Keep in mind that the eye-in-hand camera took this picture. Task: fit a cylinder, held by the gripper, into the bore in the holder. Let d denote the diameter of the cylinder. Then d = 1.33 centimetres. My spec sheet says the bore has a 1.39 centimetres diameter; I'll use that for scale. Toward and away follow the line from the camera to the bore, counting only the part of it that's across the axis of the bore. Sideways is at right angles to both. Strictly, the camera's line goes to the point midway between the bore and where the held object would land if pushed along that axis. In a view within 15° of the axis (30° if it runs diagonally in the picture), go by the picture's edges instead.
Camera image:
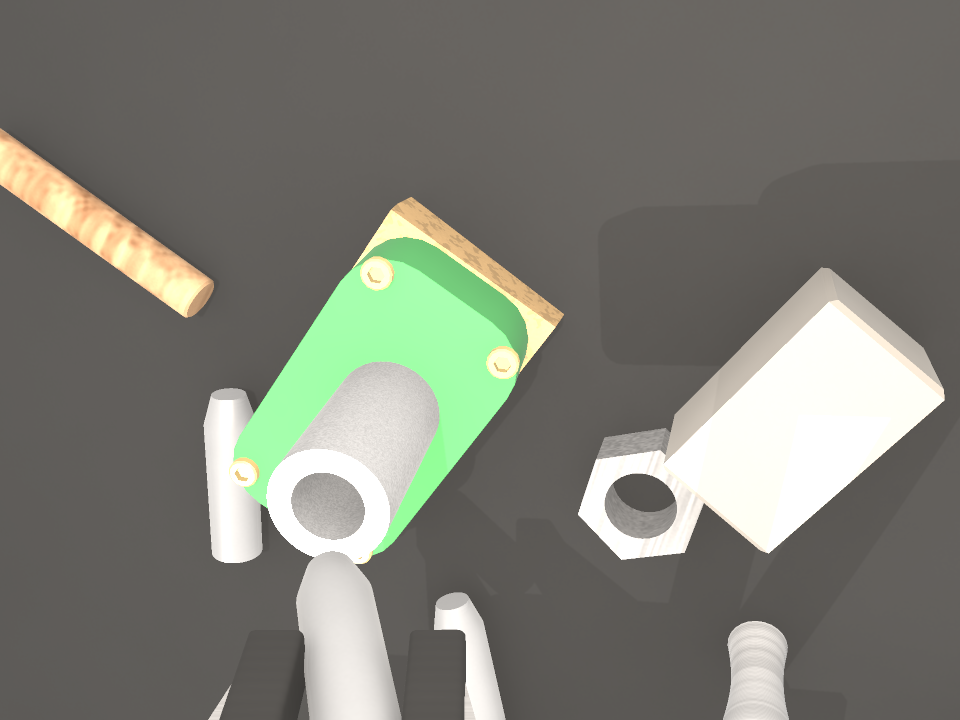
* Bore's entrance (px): (327, 506)
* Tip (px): (330, 571)
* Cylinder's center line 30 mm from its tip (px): (350, 688)
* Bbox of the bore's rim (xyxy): [291, 472, 364, 539]
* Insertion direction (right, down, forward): [0.18, -0.38, 0.91]
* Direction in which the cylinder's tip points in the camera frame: [-0.23, -0.42, 0.88]
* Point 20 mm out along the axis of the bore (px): (288, 569)
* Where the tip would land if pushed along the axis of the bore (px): (336, 559)
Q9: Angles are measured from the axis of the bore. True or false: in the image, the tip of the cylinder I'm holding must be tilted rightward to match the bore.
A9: True
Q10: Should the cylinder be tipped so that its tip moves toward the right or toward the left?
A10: Its tip should move toward the right.
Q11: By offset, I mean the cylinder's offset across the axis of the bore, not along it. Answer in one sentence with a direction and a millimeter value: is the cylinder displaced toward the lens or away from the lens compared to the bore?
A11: It is displaced 9.2 mm away from the lens.
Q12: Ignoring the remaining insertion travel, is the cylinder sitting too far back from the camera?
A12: Yes.
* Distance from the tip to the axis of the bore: 11.1 mm
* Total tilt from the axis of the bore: 24°
